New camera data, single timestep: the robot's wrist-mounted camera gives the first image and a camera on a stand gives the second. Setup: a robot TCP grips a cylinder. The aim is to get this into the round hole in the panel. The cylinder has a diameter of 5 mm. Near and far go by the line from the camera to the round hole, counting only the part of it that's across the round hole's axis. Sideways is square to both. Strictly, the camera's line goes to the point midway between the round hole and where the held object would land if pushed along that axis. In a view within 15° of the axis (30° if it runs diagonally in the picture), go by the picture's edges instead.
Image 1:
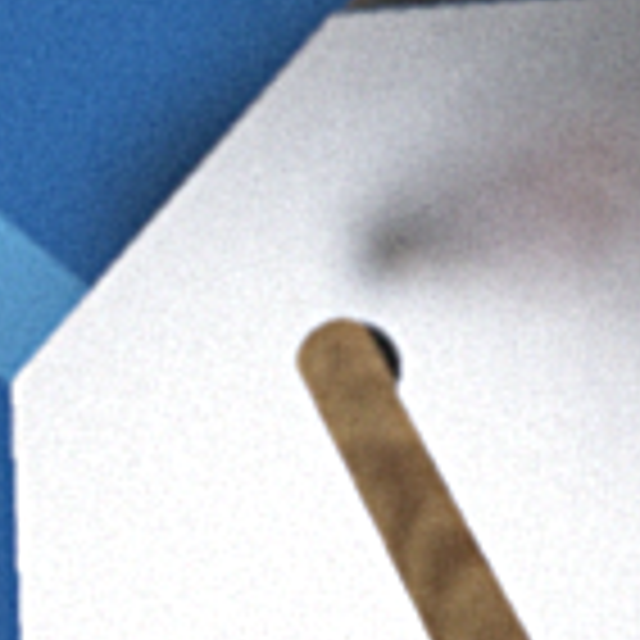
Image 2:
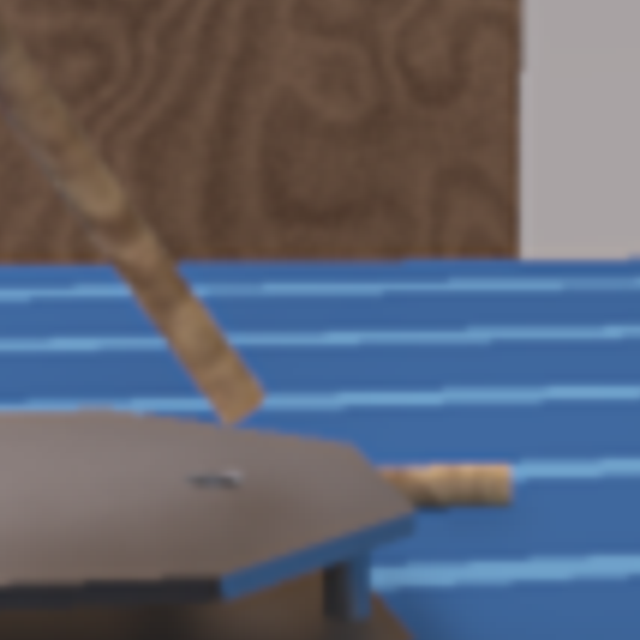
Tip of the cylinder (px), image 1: [331, 350]
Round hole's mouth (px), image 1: [356, 369]
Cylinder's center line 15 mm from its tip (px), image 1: [411, 506]
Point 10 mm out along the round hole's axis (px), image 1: [332, 420]
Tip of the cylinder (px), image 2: [244, 408]
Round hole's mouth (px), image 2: [215, 479]
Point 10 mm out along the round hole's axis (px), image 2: [213, 379]
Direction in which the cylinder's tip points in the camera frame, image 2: [0.49, 0.71, 0.49]
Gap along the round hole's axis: 7.5 mm
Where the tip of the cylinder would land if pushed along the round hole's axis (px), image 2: [245, 483]
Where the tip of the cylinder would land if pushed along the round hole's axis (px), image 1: [349, 316]
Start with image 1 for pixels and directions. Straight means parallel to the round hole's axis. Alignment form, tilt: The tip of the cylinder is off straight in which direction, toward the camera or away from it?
The tip is off straight by 7° toward the camera.
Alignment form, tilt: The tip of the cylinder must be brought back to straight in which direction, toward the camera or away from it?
The tip must be brought back 7° away from the camera.
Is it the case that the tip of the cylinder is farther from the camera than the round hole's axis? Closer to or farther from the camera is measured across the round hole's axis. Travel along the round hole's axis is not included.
No
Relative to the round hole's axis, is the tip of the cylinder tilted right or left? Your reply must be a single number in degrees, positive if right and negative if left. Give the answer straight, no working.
-34
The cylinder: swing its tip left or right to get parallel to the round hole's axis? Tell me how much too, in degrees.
34° right
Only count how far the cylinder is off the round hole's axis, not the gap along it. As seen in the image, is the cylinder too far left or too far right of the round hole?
Too far left
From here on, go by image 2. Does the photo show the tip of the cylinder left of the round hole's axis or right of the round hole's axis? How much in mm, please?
3.0 mm right
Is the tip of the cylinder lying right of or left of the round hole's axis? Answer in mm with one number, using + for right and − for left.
3.0
